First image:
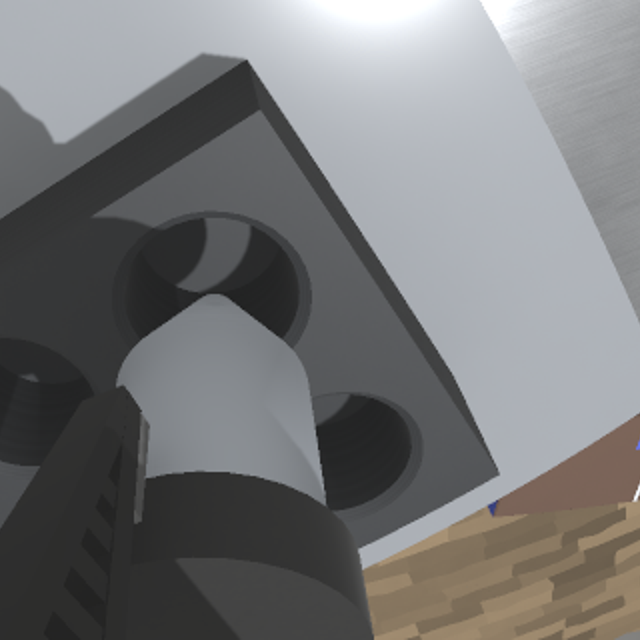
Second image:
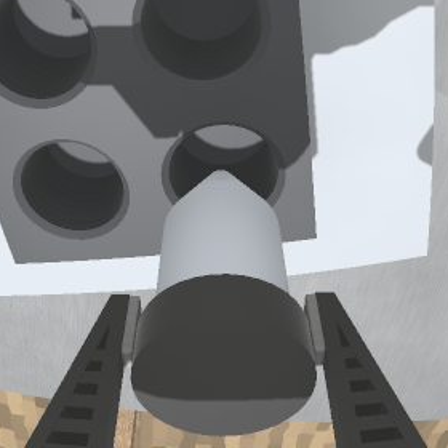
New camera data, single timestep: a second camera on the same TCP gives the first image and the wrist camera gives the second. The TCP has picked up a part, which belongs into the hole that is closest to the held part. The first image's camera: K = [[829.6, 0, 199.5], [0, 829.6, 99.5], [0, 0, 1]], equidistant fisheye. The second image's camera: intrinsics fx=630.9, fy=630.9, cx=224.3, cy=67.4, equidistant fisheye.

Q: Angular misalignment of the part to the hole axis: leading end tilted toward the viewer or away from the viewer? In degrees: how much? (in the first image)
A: 1° toward
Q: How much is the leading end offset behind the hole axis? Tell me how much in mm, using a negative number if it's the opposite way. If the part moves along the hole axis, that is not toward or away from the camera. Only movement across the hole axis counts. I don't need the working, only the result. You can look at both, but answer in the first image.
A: 0.6
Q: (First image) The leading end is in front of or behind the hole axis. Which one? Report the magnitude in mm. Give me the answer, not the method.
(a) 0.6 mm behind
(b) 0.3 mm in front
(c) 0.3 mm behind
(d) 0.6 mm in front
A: a
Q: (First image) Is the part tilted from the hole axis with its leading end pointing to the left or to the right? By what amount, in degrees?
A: 2° right
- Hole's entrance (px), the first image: (211, 303)
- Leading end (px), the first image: (214, 311)
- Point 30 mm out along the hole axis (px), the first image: (214, 403)
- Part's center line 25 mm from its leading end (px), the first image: (212, 395)
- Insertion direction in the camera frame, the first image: [0.00, -0.26, 0.97]
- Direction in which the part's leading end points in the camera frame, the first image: [0.03, -0.27, 0.96]
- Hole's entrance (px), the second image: (223, 177)
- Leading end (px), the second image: (220, 181)
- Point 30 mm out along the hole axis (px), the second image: (224, 243)
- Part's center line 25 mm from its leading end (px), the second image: (221, 233)
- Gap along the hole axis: 1.9 mm
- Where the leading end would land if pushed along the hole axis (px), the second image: (220, 177)
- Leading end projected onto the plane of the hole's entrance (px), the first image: (214, 306)
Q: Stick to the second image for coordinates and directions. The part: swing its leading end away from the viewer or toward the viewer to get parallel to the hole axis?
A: Toward
